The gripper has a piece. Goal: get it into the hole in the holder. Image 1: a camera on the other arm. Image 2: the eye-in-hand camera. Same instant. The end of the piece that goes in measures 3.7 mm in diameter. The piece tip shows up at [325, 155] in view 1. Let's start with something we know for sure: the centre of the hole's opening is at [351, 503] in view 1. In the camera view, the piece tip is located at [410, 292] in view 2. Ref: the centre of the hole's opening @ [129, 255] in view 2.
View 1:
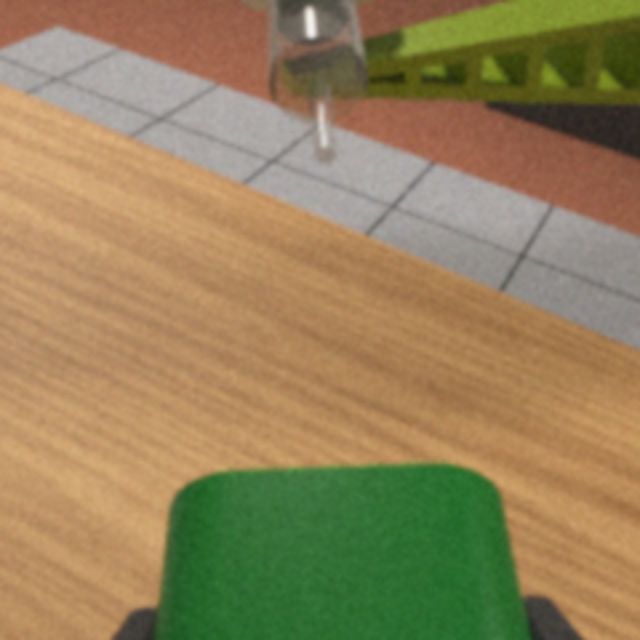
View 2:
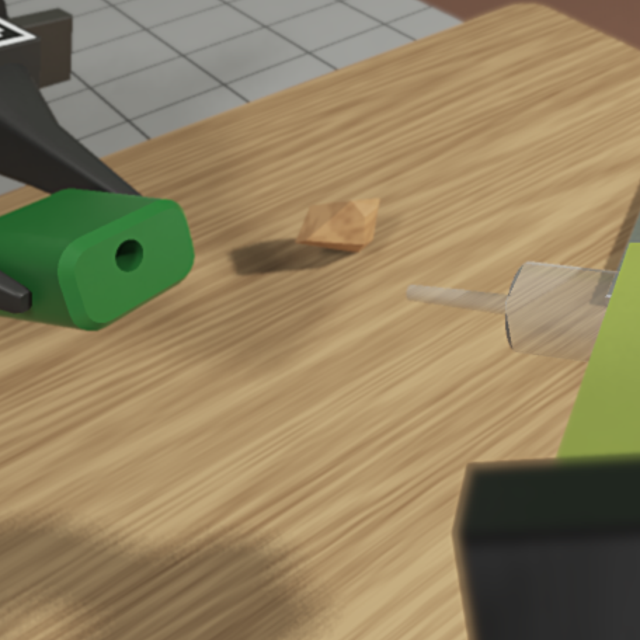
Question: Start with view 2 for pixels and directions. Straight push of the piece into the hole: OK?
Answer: Yes. It's lined up and straight, so guide it straight in.
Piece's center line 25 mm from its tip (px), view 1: [317, 76]
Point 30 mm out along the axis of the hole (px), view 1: [339, 304]
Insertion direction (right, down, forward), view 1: [0.00, 0.60, -0.80]
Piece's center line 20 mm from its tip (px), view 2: [509, 305]
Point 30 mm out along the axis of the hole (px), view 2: [251, 271]
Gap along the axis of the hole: 6.47 cm
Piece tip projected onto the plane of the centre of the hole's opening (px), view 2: [133, 256]
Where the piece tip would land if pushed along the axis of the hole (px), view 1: [343, 507]
